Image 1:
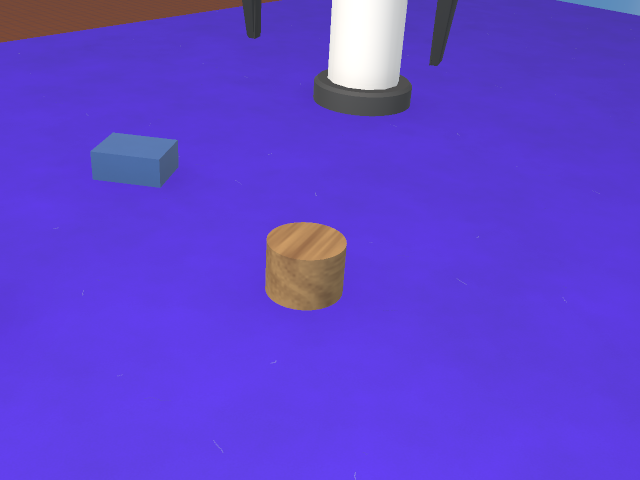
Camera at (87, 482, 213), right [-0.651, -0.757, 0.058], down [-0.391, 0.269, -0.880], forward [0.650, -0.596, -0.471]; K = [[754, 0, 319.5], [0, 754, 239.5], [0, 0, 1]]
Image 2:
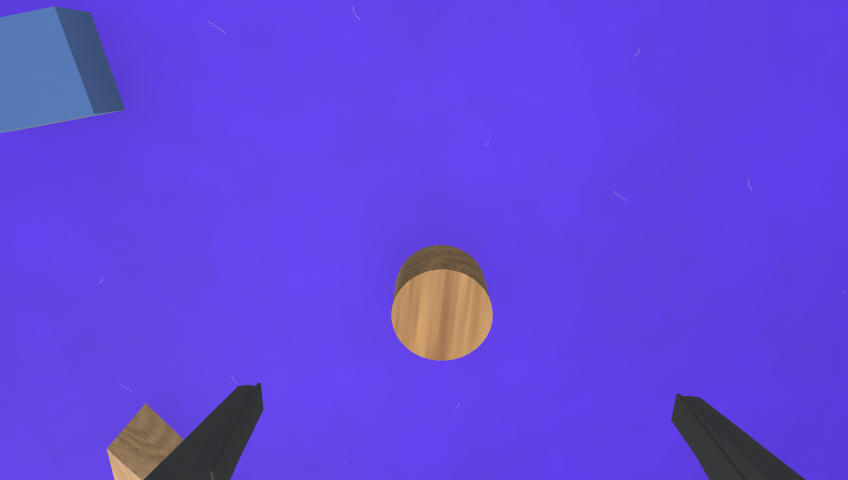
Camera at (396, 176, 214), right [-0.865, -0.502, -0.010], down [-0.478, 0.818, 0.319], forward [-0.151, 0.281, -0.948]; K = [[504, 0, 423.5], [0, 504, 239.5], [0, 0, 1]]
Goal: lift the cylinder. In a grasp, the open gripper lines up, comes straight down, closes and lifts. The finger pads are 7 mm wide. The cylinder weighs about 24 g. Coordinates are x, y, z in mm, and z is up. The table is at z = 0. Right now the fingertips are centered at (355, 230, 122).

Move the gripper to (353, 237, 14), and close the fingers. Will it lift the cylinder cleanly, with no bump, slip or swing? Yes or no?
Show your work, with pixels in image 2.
Open fingertips: (339, 252) and (550, 257)
Their height above the table: 14 mm
Way in: clear.
The fingers overlap it by 15 mm from their tips.
They meet a corner or a slope.
That's too steep for friction to hold.
Answer: No
